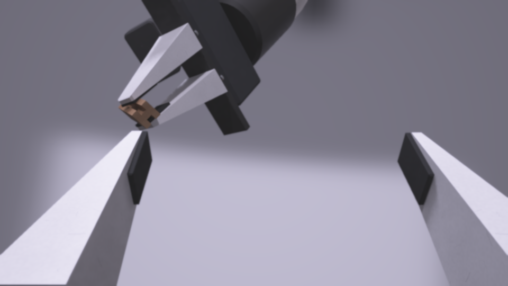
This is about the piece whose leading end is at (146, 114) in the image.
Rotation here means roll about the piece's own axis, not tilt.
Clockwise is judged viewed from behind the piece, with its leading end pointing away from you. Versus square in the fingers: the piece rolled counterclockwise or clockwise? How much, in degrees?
Clockwise, 13 degrees
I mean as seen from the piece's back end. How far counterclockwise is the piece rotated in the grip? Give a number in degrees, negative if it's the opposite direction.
-13
